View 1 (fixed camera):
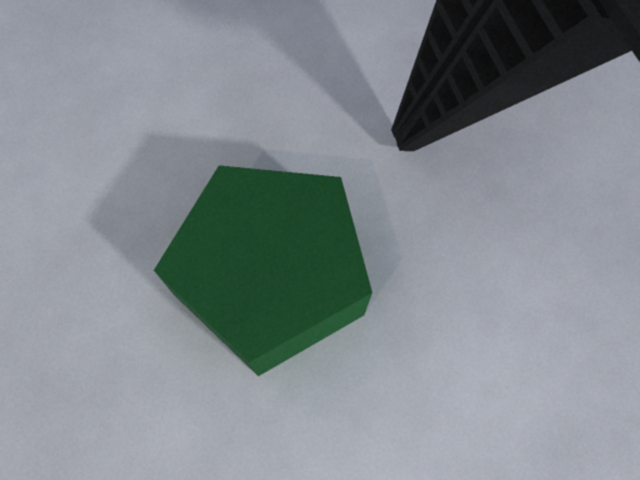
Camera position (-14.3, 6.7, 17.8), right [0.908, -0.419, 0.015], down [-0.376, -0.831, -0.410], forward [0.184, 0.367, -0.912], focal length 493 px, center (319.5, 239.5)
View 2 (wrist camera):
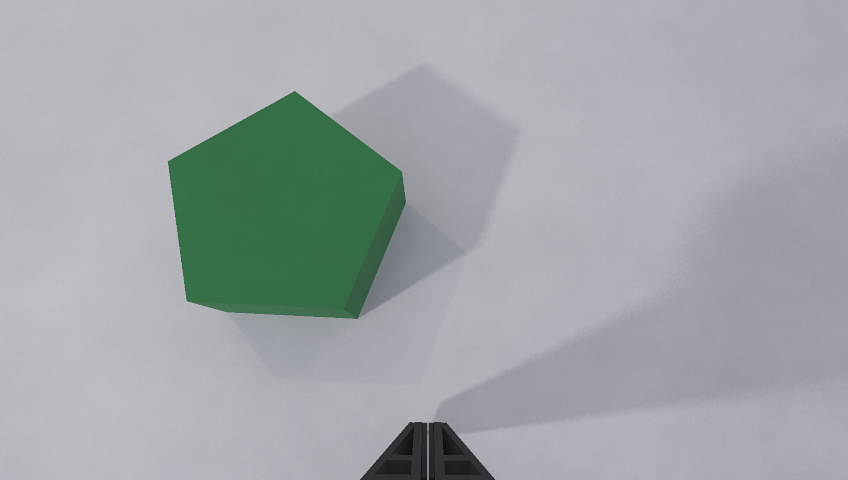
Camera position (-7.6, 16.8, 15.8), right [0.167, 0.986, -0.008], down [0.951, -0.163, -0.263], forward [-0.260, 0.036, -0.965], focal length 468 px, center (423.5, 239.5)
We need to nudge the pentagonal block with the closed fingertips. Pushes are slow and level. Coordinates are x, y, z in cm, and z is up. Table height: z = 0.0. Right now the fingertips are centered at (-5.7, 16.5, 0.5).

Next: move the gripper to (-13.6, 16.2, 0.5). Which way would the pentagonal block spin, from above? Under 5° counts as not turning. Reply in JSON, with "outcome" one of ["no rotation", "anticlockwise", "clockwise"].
{"outcome": "anticlockwise"}

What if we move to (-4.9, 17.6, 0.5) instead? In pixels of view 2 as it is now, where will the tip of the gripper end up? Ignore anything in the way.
(469, 454)
